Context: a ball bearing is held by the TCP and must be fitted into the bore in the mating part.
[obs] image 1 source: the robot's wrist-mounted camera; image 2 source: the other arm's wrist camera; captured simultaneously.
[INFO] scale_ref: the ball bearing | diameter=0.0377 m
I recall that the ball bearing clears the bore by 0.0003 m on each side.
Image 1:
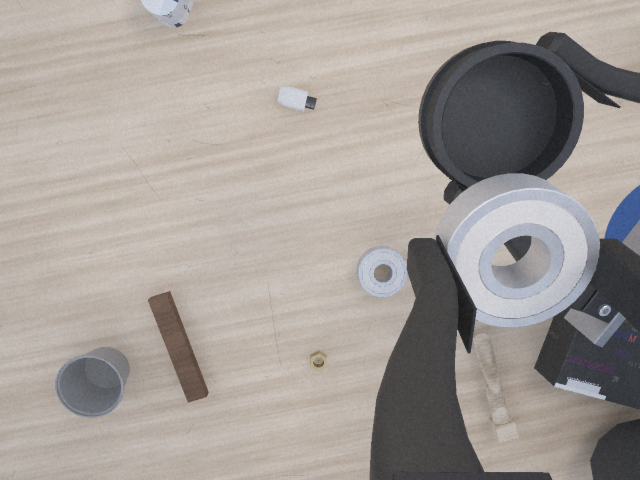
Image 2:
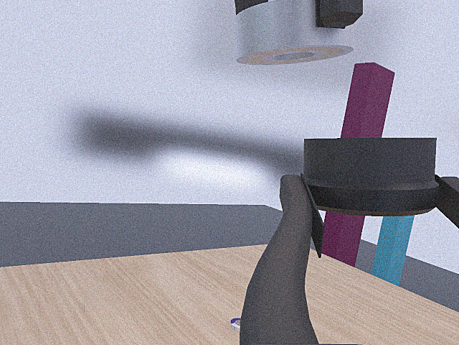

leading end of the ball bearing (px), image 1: (504, 242)
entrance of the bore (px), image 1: (507, 122)
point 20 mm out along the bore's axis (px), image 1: (530, 128)
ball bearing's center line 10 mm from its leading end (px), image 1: (517, 257)
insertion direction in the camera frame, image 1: [0.04, -0.32, 0.94]
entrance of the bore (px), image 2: (366, 138)
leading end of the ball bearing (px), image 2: (293, 56)
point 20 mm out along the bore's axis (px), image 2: (368, 81)
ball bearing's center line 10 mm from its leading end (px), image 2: (292, 24)
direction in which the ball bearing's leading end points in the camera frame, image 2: [0.07, 0.98, 0.18]
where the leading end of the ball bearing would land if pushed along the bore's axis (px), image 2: (292, 138)
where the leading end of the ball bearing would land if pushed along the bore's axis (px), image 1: (479, 215)
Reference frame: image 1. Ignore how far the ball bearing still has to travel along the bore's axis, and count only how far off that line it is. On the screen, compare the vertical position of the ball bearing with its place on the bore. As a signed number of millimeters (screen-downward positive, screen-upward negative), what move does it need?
-29 mm
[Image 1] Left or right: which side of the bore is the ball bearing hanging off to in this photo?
left
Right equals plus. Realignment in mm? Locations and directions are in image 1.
5 mm
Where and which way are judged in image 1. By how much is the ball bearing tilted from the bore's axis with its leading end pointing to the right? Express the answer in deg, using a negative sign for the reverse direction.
-2
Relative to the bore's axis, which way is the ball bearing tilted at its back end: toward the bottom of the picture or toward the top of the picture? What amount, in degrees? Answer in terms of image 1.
down, 5°
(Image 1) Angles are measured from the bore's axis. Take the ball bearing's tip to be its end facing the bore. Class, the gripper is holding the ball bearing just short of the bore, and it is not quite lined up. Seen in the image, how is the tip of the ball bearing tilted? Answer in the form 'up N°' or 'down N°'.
up 5°
